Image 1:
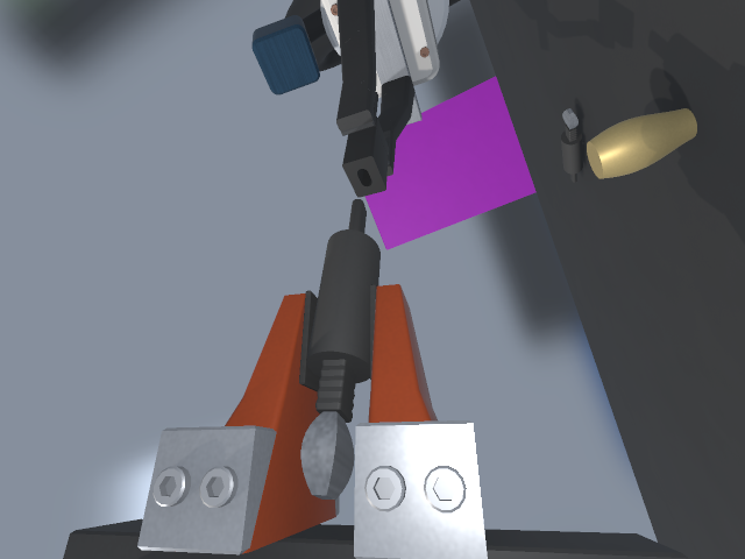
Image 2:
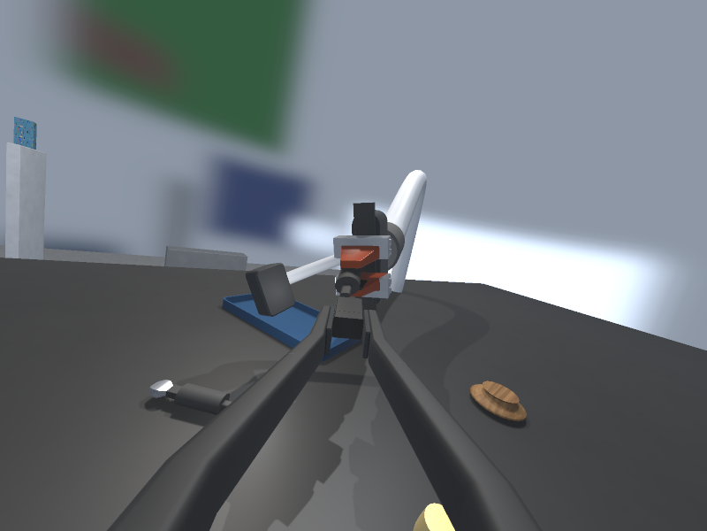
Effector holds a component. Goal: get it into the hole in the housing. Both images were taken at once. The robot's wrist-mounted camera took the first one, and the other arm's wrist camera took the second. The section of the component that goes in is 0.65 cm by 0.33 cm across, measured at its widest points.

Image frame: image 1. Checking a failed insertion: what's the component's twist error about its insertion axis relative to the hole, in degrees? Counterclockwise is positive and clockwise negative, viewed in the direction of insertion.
-8°

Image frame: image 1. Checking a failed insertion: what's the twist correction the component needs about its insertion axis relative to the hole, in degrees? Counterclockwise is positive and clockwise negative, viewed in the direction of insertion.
8°

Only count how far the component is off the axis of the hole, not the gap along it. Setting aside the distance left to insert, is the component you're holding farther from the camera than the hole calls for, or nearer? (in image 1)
Nearer

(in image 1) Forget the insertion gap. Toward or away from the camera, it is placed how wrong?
Too much toward the camera

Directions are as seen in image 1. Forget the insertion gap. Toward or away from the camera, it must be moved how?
Away from the camera

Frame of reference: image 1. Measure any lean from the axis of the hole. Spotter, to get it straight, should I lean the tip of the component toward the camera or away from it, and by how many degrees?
Away from the camera, 4°
